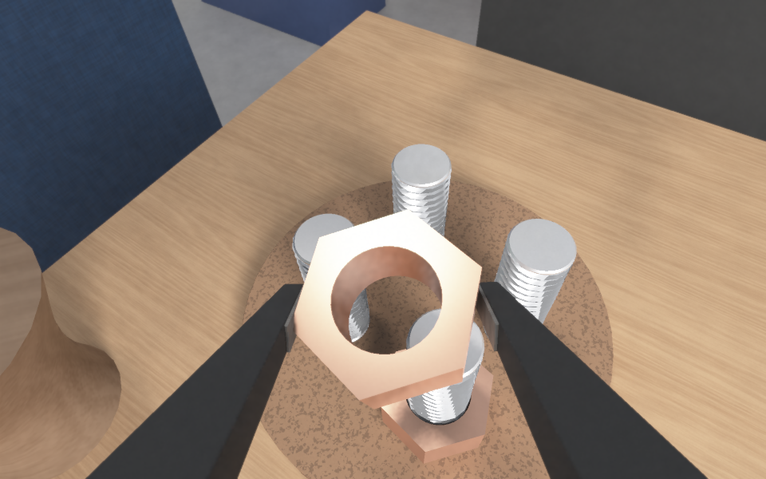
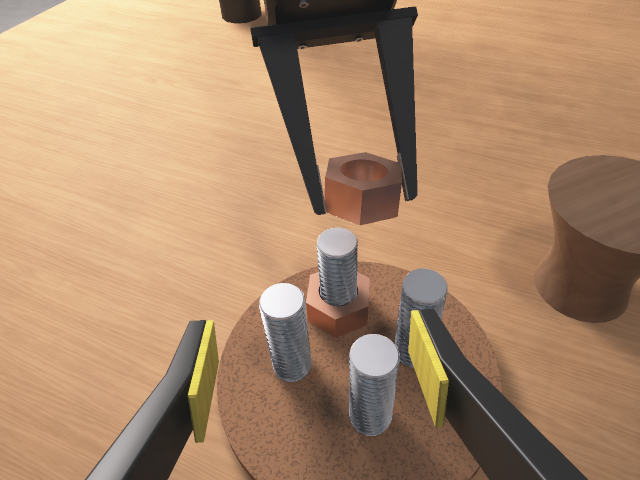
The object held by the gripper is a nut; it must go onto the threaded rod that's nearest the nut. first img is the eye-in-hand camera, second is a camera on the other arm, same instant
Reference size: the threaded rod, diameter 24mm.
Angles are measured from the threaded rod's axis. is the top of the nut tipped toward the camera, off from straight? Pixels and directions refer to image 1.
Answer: yes
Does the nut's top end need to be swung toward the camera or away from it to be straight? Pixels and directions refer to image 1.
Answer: The top end needs to be swung away from the camera.
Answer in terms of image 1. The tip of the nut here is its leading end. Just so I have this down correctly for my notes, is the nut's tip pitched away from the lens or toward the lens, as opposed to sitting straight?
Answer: Away
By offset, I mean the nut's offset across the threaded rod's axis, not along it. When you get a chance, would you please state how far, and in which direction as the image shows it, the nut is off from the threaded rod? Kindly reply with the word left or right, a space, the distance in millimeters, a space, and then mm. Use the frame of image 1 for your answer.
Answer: left 14.1 mm
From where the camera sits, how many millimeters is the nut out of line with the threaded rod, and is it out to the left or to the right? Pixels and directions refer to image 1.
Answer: 14.1 mm, to the left
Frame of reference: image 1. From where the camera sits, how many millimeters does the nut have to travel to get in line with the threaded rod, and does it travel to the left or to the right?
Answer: 14.1 mm, to the right
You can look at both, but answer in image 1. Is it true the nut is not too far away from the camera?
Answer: Yes
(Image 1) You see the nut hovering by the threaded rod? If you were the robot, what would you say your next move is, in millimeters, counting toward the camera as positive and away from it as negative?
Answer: -5.3 mm
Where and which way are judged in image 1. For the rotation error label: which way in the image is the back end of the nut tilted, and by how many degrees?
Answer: Left, 4°
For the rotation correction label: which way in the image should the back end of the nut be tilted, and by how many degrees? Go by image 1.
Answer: Right, 4°
